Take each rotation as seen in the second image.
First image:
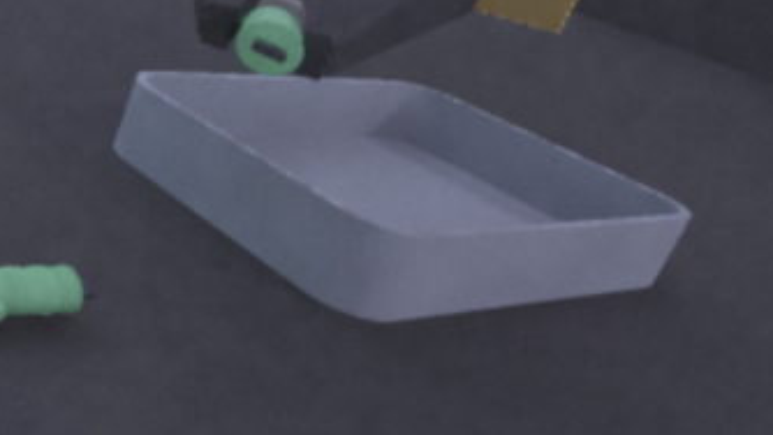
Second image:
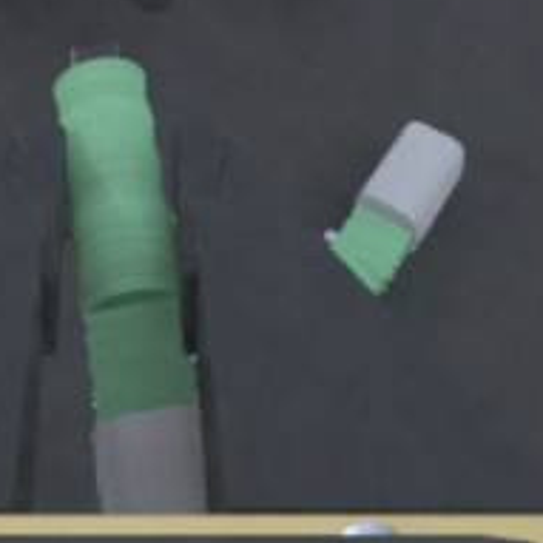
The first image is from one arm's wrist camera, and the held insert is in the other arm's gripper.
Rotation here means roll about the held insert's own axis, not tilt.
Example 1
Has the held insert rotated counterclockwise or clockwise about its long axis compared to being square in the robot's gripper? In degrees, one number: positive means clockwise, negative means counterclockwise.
-7
